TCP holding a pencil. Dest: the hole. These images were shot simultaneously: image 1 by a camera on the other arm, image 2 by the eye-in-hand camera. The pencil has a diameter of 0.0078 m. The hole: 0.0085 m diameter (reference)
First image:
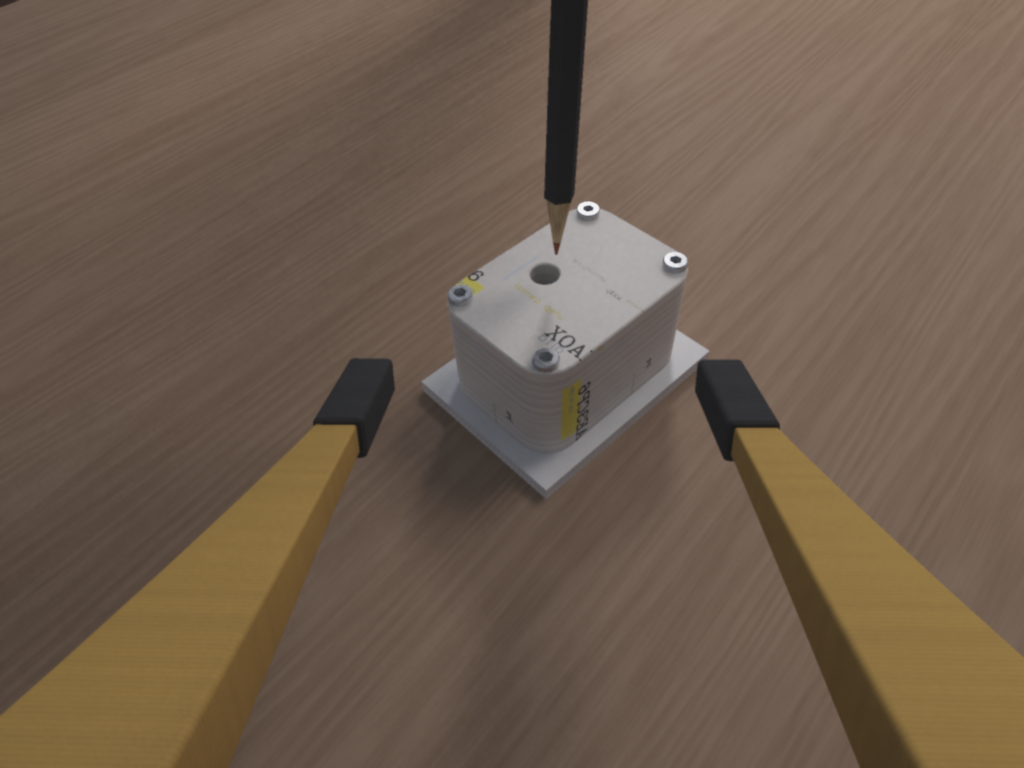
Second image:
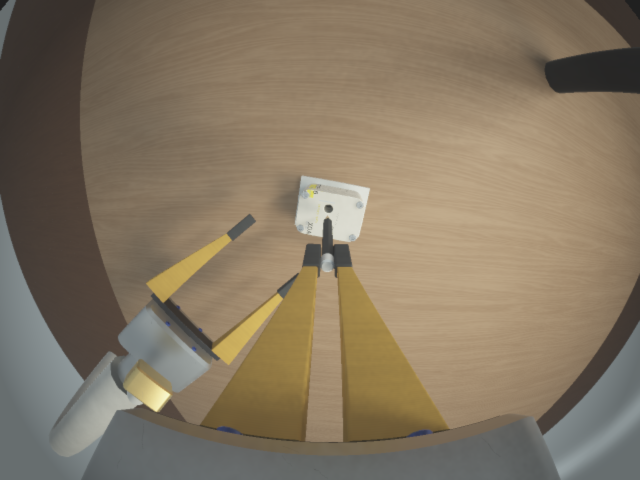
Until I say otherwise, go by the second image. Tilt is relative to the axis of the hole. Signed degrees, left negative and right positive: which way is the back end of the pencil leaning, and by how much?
+3.1°
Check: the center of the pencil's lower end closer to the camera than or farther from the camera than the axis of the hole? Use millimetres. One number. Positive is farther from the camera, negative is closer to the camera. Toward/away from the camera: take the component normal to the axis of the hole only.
4.0
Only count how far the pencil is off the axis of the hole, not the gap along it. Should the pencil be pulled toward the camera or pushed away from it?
pulled
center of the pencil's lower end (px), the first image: [556, 254]
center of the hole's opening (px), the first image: [544, 273]
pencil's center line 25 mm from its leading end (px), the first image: [560, 171]
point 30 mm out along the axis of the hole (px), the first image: [544, 182]
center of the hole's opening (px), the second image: [328, 208]
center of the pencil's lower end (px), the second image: [327, 215]
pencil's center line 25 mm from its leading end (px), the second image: [327, 224]
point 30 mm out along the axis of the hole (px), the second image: [326, 218]
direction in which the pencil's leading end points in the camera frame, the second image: [0.04, -0.43, 0.90]
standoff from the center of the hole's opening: 9.2 mm
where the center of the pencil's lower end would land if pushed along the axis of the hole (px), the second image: [328, 213]
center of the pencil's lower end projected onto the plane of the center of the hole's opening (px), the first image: [555, 279]
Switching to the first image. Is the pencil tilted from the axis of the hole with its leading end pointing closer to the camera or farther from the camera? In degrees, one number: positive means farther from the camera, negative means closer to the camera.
-2.4
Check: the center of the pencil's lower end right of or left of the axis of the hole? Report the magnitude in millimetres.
3.1 mm right
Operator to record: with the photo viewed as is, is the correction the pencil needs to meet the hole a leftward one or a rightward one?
Leftward
